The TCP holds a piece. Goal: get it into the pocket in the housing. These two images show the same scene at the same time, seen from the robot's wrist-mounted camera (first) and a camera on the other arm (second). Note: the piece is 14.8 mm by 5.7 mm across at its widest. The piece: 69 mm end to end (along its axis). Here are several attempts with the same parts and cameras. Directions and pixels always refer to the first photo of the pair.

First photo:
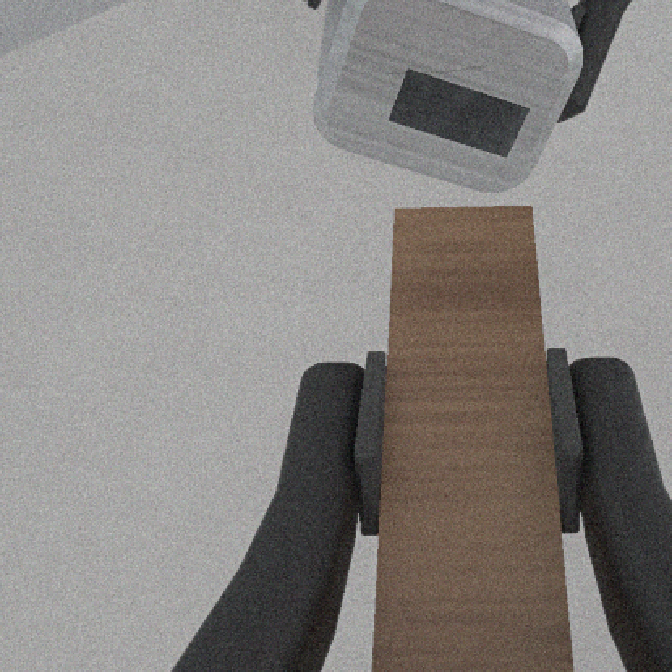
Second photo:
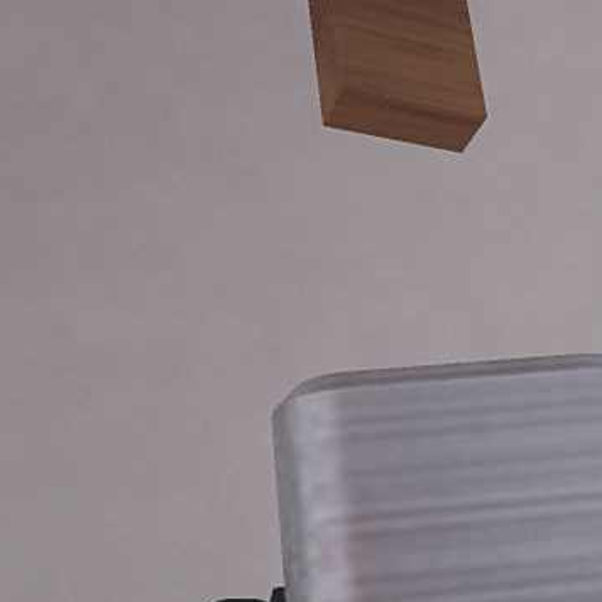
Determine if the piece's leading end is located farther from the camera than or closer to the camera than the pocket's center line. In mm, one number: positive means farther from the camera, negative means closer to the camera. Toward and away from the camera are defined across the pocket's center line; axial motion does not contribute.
-1.5
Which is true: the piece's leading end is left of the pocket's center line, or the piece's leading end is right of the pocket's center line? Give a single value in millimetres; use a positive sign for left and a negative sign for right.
0.6
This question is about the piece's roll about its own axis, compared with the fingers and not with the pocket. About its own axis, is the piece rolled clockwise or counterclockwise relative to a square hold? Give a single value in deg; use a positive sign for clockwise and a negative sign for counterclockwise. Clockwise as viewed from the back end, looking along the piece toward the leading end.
0.0
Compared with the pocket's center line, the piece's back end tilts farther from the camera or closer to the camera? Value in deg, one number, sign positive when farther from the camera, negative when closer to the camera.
7.4
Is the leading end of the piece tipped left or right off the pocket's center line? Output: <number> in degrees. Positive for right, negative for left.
2.4
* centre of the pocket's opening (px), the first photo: (458, 114)
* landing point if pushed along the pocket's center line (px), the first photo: (453, 104)

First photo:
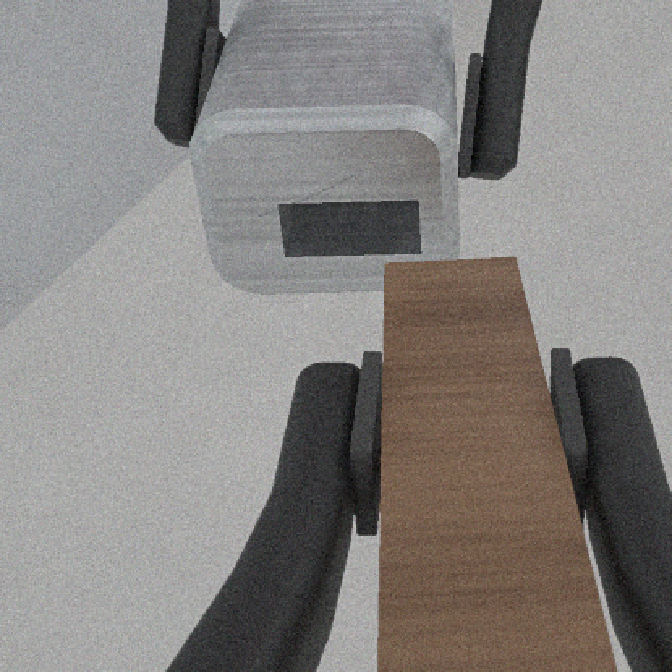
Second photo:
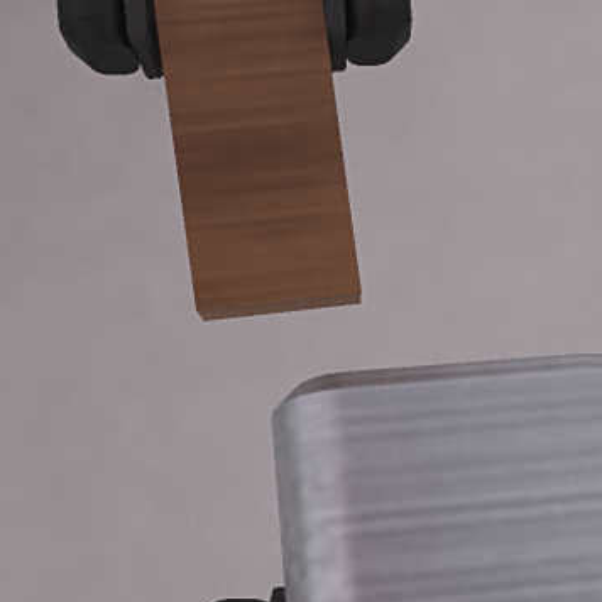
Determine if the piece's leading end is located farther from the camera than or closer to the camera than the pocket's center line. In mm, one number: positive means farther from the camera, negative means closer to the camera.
-1.2
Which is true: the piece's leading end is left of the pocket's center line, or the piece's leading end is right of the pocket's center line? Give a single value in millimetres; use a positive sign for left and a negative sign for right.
-12.0
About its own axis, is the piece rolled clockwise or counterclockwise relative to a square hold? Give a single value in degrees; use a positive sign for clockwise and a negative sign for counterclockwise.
-0.4
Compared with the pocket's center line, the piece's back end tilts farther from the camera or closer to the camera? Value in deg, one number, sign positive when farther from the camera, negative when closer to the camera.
-11.7
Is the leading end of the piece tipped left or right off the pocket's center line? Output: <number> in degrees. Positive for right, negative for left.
-1.4
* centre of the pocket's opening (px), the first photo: (350, 229)
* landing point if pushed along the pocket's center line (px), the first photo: (449, 226)

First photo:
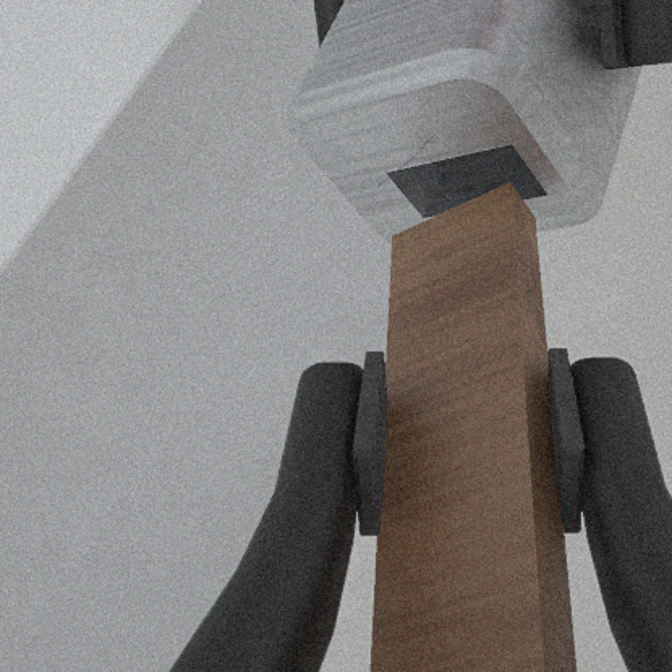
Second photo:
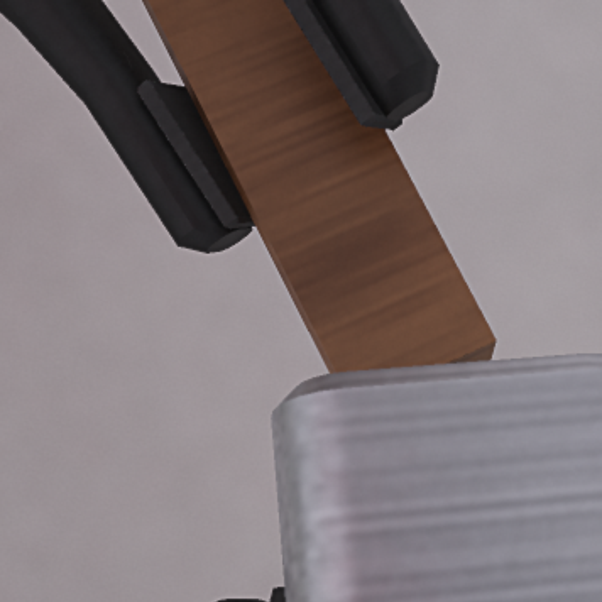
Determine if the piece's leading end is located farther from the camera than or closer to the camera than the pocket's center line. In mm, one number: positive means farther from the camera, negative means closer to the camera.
2.2
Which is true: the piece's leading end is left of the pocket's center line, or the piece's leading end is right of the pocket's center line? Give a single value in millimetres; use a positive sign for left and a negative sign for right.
-1.5
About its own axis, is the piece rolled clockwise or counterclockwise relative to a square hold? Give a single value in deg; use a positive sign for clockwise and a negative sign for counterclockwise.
-29.1
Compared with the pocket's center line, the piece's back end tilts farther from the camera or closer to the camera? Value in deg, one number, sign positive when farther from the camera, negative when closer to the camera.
-15.2
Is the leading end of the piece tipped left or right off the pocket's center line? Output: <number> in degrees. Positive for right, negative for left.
-14.0
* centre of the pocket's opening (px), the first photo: (465, 183)
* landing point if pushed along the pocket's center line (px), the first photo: (473, 200)

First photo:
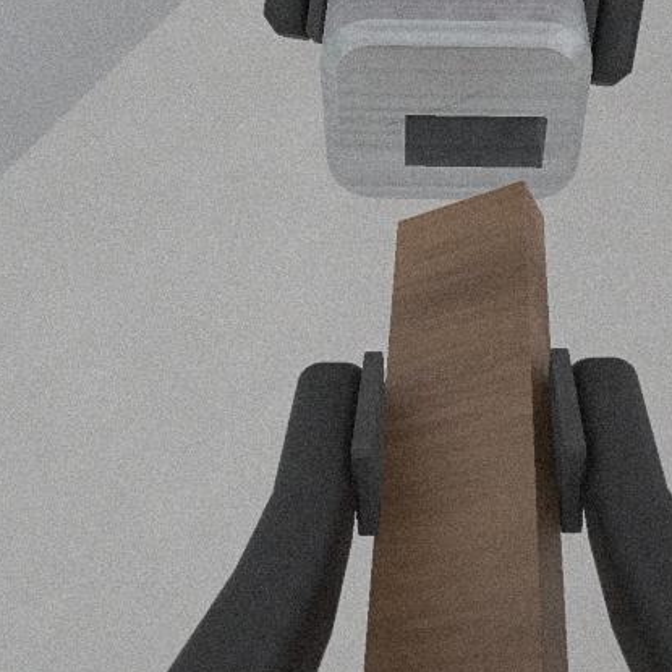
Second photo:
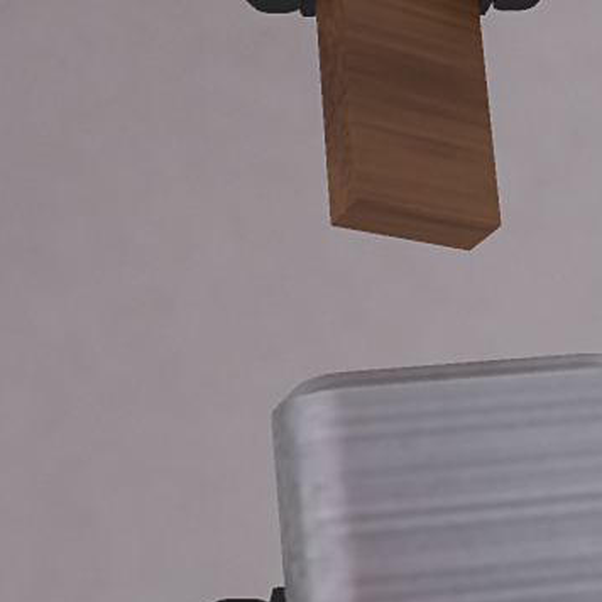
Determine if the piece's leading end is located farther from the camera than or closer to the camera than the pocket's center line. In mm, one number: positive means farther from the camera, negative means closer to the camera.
-3.3
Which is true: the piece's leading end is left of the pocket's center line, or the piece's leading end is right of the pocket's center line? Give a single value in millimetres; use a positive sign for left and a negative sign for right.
0.8
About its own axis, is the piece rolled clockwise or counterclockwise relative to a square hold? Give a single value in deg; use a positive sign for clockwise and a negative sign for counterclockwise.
-23.5
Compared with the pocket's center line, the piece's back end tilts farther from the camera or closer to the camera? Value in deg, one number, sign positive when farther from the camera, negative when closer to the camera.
0.3
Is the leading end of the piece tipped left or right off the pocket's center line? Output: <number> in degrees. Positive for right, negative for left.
1.3
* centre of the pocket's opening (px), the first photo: (474, 142)
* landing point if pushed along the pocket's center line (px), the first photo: (468, 120)

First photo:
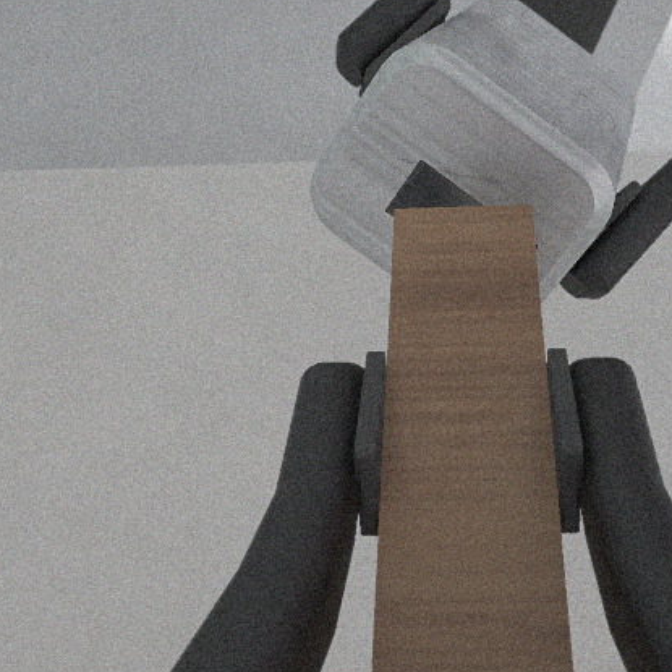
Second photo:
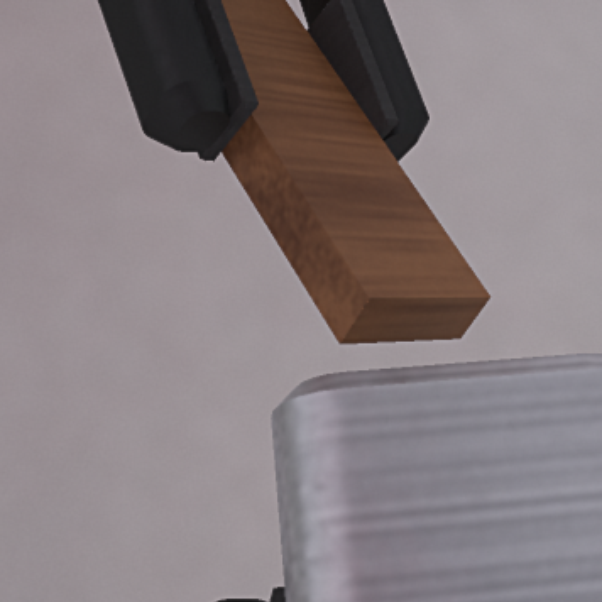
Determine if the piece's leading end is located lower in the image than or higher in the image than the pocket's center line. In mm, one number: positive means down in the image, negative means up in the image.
-2.8
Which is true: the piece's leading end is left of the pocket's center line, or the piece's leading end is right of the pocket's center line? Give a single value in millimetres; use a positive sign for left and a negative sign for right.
-1.8
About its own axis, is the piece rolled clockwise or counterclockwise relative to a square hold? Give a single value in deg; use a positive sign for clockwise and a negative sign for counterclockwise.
-0.7
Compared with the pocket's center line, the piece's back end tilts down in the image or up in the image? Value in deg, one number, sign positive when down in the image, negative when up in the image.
23.3
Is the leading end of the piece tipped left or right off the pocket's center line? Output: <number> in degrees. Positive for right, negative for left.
-11.1
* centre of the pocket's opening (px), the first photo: (460, 228)
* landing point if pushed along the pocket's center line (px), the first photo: (476, 206)

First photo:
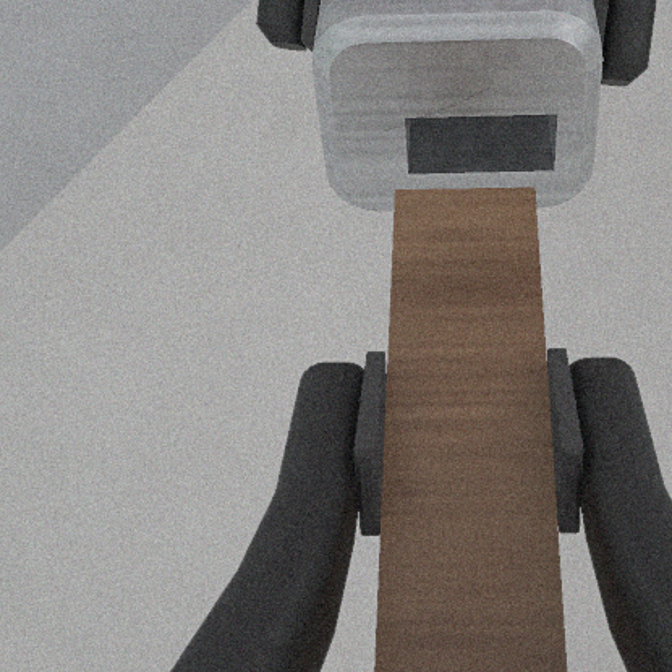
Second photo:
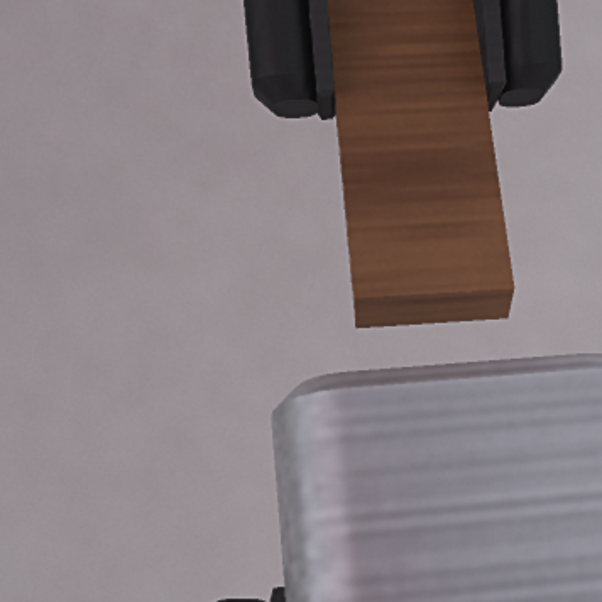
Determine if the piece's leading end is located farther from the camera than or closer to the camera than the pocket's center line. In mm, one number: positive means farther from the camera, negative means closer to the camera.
0.4
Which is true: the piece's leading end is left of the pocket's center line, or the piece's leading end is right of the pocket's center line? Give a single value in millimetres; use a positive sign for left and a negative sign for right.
2.0
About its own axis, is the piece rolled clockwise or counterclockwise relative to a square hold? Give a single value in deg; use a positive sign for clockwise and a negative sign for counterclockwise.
0.0
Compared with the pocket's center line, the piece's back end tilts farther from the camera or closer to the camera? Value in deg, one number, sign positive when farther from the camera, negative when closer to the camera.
7.4
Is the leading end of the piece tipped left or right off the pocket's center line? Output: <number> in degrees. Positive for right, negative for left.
0.5
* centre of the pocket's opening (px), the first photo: (481, 144)
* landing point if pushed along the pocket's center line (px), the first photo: (463, 148)
